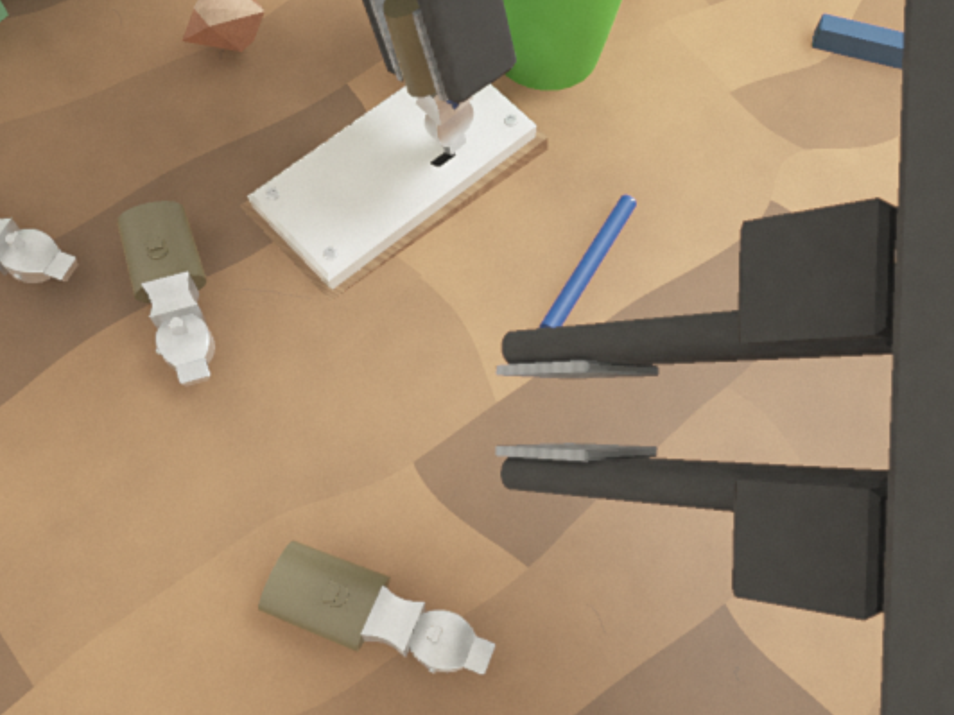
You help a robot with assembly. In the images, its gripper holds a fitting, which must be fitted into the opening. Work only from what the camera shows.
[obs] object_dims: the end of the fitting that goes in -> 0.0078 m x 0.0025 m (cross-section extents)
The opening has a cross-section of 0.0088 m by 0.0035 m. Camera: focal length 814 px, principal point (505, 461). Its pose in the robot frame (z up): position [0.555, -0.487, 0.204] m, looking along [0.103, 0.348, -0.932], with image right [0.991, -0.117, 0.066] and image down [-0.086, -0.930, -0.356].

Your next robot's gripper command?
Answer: Tilt the fitting's rear end 7.3° to the right, pivoting on its leading end. Move the fitting 4.0 mm to the left and 3.2 mm nearer to the camera. Then slide it straight in.
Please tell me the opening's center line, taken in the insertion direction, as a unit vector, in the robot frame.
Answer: [0.06, 0.04, -1.00]
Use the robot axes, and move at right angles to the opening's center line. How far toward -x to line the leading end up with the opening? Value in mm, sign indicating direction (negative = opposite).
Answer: 4.1
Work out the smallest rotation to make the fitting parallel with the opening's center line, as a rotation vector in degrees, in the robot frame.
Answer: [-1, 7, 0]
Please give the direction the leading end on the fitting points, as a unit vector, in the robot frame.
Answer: [0.18, 0.06, -0.98]
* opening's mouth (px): (444, 158)
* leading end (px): (456, 146)
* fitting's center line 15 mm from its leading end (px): (447, 111)
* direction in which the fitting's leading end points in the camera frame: [0.11, 0.28, 0.95]
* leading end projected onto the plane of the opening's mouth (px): (456, 148)
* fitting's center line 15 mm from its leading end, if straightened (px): (454, 110)
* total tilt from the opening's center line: 7.4°
